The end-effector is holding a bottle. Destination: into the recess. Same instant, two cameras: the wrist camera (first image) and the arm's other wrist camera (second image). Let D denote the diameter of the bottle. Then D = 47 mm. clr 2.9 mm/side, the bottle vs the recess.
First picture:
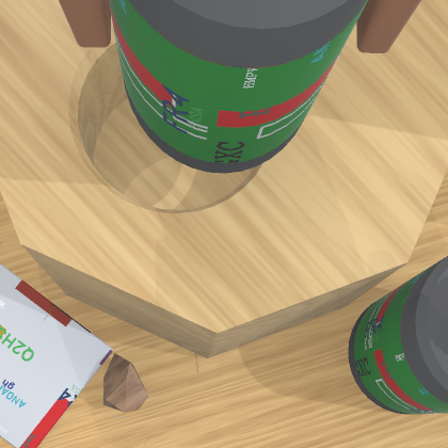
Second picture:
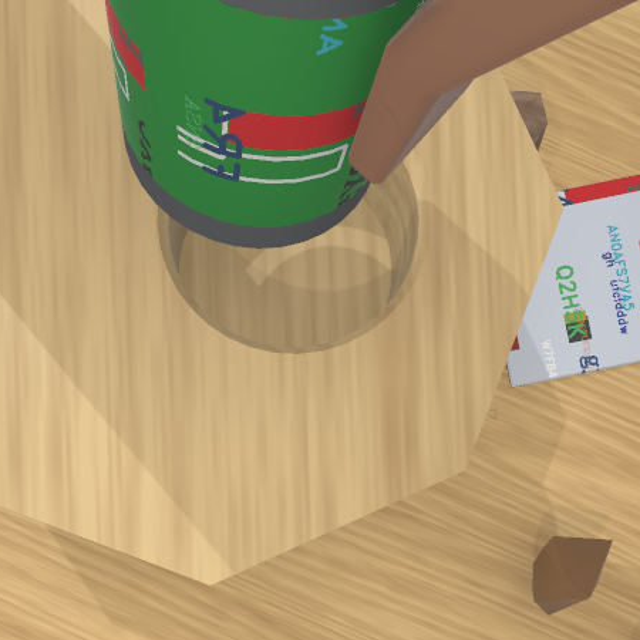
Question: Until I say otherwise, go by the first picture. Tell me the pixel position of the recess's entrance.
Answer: (173, 111)
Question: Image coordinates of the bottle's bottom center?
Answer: (219, 76)
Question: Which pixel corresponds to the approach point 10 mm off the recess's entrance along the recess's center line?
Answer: (172, 81)
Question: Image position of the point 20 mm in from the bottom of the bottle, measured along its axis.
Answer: (229, 7)
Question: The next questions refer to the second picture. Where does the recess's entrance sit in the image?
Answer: (293, 217)
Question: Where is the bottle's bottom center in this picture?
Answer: (252, 139)
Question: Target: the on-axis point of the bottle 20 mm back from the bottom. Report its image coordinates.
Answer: (267, 23)
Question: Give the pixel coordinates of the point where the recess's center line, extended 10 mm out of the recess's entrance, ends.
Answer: (299, 184)
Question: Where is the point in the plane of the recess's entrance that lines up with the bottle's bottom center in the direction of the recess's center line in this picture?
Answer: (250, 182)
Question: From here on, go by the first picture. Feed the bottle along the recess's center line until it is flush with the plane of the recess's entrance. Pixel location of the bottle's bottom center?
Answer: (215, 112)
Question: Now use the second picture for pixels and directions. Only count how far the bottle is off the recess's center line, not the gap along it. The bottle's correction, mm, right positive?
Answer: 9.6 mm
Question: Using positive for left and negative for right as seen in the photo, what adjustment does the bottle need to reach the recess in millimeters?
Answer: -9.6 mm
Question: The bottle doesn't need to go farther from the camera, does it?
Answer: No, it doesn't.
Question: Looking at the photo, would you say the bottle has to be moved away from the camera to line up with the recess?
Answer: No
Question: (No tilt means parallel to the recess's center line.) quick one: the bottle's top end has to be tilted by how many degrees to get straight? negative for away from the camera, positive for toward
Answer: +8°
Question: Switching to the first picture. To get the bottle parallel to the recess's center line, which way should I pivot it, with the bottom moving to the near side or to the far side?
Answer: near side
